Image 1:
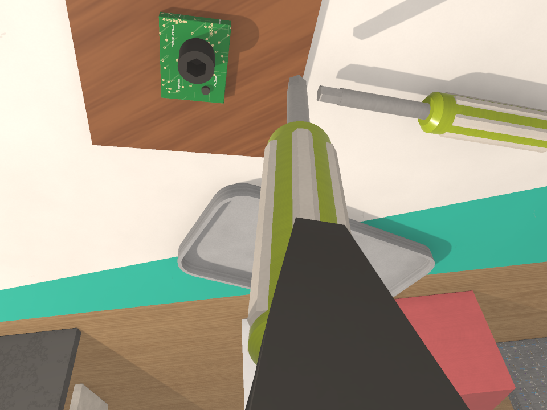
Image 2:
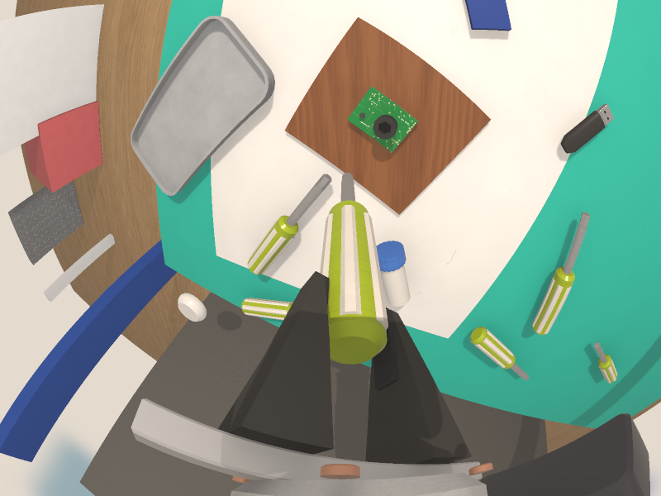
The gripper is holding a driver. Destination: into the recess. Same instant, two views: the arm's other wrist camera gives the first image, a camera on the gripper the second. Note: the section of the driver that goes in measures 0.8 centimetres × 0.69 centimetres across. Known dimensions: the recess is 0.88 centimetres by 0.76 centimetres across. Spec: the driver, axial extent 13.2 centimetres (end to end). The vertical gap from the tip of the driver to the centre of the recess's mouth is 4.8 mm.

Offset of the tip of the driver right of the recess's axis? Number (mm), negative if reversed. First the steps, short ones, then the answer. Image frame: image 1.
Leading end at (296, 83), recess at (196, 68)
Gap along the axis ≈ 4.8 mm
Pushed straight in, it lands at (295, 77)
Its miss has a component of 98.4 px right
Scale that way ≈ 2.4 px/mm
Offset = 98.4 / 2.4 = 41.0 mm
Final answer: 41.0
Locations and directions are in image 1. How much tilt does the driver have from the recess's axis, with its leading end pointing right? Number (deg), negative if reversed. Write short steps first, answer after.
Leading end at (296, 83)
50 mm back along its center line: (298, 138)
If it were straight, that would be at (313, 165)
The difference has a component of 16.0 px left
At about 3.01 px/mm, that's 16.0 / 3.01 = 5.3 mm
Its tail end leans asin(5.3 / 50) = 6° that way, so its leading end points right
Final answer: 6
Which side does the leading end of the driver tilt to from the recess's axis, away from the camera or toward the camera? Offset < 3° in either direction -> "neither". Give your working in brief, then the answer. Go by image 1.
If it were straight, the driver would be seen about 33° from end-on
It's seen about 20° from end-on
Its tail end leans 33 - 20 = 13° toward the camera, so its leading end points away from the camera
Final answer: away
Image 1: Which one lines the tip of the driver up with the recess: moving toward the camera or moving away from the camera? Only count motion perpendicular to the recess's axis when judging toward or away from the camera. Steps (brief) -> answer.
Leading end at (296, 83), recess at (196, 68)
Gap along the axis ≈ 4.8 mm
Pushed straight in, it lands at (295, 77)
Its miss has a component of 15.0 px away from the camera
Scale that way ≈ 2.15 px/mm
Offset = 15.0 / 2.15 = 7.0 mm
Final answer: toward
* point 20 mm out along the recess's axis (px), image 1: (194, 96)
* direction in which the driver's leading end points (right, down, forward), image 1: [0.03, -0.59, 0.81]
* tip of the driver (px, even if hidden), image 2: (347, 177)
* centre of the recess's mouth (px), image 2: (384, 128)
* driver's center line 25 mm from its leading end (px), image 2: (347, 191)
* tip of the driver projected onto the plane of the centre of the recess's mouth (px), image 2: (348, 175)
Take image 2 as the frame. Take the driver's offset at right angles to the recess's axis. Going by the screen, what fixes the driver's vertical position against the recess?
Bring it higher
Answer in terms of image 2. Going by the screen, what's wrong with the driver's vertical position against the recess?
It's low
